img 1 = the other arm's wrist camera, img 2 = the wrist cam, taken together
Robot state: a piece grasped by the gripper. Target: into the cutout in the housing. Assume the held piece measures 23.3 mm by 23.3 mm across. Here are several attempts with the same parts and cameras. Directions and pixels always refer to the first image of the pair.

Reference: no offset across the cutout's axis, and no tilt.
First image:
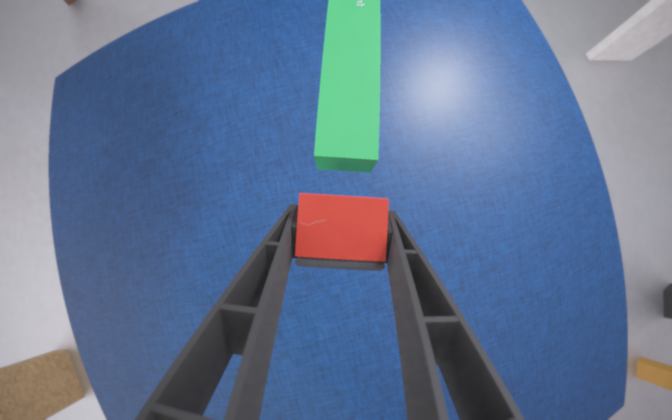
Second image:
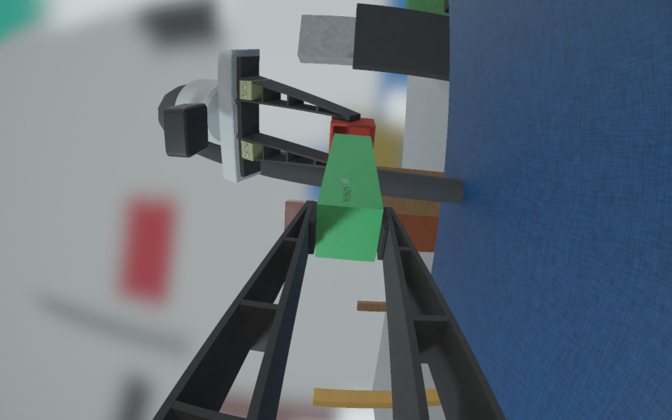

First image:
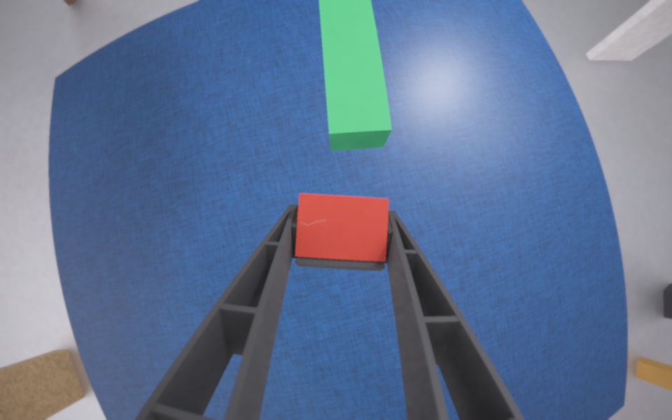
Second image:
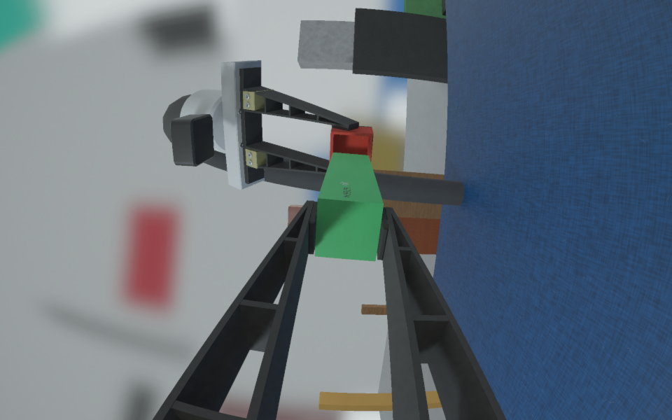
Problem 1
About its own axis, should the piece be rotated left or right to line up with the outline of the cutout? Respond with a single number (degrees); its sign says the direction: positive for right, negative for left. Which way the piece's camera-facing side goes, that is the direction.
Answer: 1

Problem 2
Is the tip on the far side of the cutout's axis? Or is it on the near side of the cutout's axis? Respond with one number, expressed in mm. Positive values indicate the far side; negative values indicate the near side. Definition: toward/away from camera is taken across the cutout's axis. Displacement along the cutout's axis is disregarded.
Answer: -0.2

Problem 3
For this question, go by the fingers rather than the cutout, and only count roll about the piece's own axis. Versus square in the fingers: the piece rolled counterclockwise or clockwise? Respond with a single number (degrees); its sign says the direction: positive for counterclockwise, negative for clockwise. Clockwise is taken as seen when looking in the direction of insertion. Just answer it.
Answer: 0
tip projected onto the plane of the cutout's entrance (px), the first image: (355, 201)

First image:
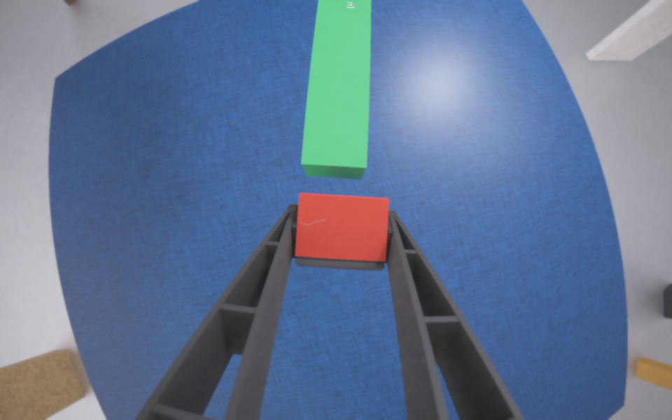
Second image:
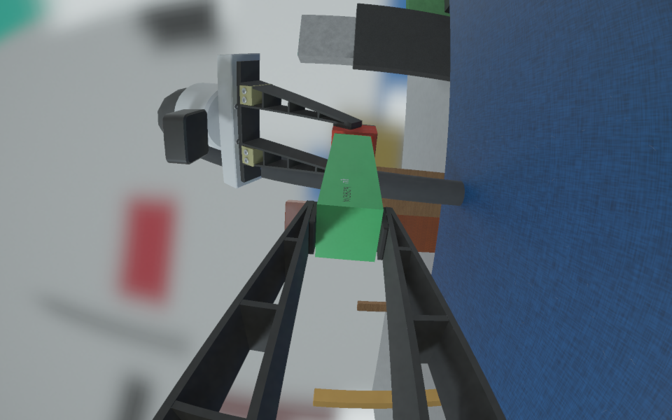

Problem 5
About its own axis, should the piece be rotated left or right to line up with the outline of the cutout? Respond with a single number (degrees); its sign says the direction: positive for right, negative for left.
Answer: 0

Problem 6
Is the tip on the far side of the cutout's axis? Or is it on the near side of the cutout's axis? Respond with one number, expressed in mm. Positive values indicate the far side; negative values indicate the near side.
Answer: -1.5

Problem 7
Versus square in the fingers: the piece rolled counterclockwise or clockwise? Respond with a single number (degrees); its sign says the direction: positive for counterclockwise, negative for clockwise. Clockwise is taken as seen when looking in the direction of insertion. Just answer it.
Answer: 0
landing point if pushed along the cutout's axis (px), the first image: (332, 199)

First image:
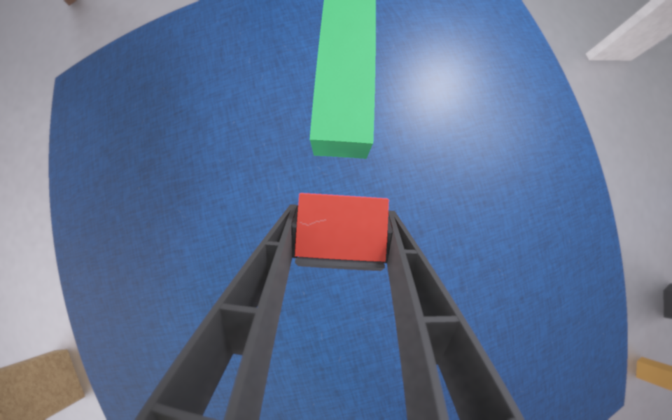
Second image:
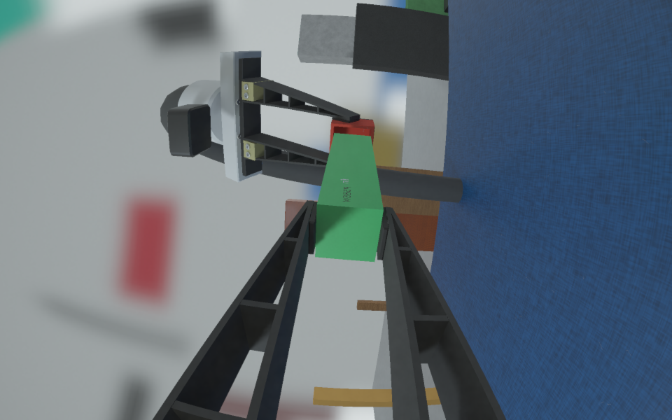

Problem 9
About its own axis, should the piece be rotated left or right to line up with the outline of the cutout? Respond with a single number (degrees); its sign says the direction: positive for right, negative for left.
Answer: 0

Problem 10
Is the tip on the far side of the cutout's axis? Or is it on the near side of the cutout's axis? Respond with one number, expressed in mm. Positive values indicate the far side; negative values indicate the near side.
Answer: -0.1

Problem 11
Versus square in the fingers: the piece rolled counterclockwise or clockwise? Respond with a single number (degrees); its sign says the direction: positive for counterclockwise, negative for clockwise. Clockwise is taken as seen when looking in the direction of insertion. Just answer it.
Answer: 0
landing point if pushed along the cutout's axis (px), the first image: (337, 200)

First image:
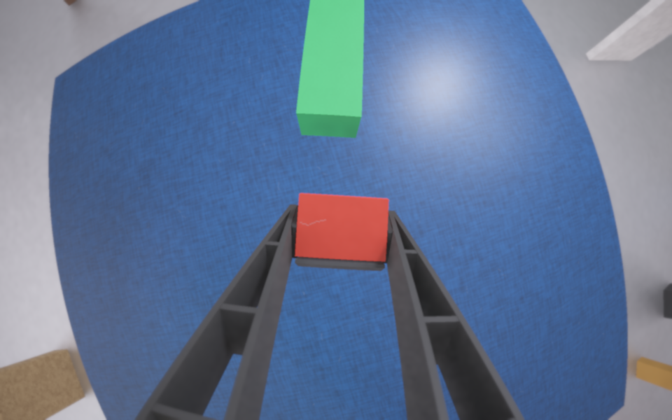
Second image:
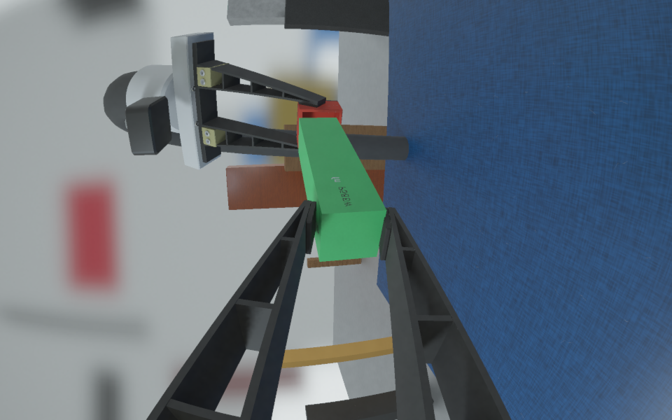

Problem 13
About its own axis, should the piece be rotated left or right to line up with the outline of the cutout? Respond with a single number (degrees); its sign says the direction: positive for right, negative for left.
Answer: -1

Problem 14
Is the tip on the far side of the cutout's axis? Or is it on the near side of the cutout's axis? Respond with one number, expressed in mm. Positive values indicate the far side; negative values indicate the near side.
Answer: -5.5

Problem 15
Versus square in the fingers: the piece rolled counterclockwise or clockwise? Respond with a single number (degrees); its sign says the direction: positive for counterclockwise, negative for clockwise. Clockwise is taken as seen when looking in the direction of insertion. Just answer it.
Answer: -1
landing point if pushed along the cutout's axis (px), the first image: (323, 197)
